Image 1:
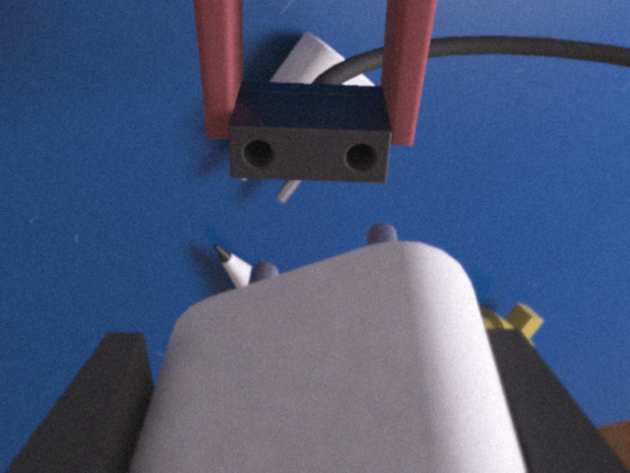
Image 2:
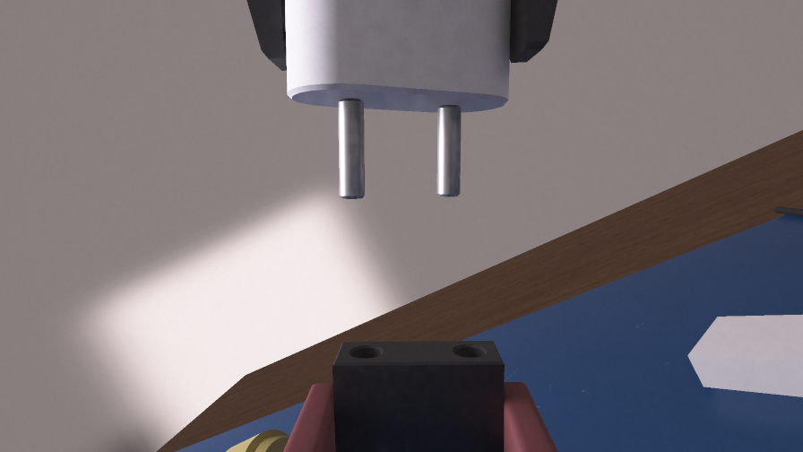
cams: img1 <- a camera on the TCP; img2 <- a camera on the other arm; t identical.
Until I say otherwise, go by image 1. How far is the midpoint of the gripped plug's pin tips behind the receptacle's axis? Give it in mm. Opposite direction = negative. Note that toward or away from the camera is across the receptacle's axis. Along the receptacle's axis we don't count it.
+2.0
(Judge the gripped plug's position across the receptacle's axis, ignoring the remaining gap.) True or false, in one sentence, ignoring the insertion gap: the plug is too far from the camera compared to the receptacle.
True, it is too far from the camera.
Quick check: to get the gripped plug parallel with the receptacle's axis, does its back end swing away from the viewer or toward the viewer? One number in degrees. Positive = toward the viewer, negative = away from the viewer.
0
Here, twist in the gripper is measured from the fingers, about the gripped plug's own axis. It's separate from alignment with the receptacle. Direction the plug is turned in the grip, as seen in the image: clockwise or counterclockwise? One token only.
counterclockwise
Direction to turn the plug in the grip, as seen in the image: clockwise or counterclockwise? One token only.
clockwise
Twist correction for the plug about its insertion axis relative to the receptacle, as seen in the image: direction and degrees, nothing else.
clockwise 25°
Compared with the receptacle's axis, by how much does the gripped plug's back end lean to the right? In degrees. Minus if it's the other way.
-1
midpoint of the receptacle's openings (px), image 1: (309, 156)
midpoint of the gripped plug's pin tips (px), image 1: (321, 252)
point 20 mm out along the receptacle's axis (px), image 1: (307, 212)
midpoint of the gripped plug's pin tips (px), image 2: (402, 197)
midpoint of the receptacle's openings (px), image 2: (417, 351)
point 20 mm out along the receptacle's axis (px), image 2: (415, 243)
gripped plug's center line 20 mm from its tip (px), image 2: (402, 83)
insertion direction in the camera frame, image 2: [0.02, 0.99, 0.11]
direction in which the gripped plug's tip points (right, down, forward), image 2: [0.00, 0.99, 0.11]
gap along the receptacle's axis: 28.2 mm
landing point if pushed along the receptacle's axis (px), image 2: (405, 347)
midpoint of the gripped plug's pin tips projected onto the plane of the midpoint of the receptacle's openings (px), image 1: (321, 166)
